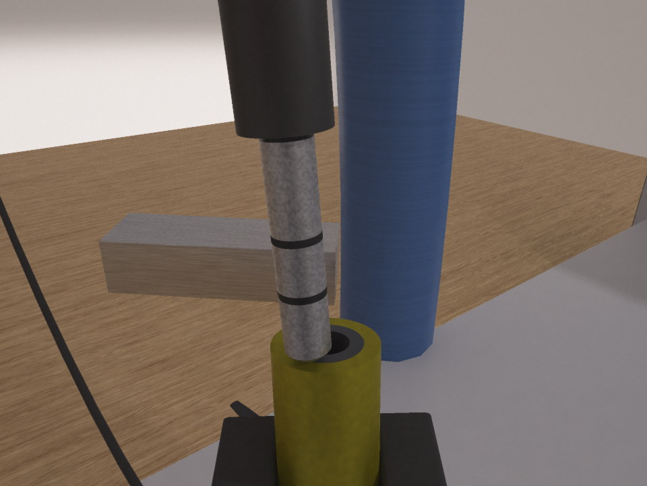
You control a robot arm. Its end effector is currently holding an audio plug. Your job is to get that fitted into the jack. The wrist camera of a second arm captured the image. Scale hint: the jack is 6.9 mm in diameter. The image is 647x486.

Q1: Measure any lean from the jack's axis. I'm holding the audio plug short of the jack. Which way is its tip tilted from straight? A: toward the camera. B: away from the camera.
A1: B
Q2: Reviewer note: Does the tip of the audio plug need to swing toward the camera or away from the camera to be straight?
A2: The tip needs to swing 3.8° toward the camera.
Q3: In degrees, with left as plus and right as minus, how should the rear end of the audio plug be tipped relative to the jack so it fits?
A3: -3.3°
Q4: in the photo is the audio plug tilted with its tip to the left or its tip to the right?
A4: right
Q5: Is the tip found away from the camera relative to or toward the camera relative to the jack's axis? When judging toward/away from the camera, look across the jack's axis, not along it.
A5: toward
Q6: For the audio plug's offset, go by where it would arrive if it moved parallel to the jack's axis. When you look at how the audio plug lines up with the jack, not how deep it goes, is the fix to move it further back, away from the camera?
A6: Yes
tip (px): (308, 352)
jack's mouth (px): (325, 342)
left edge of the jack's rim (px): (301, 343)
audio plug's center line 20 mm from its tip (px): (294, 212)
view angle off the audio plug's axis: 56.4°
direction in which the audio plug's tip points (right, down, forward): [0.07, 0.92, 0.38]
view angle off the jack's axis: 61.1°
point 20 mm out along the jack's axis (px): (322, 206)
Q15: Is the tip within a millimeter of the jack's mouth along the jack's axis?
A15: yes
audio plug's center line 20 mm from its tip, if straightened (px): (303, 208)
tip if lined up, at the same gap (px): (325, 337)
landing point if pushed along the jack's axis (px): (308, 357)
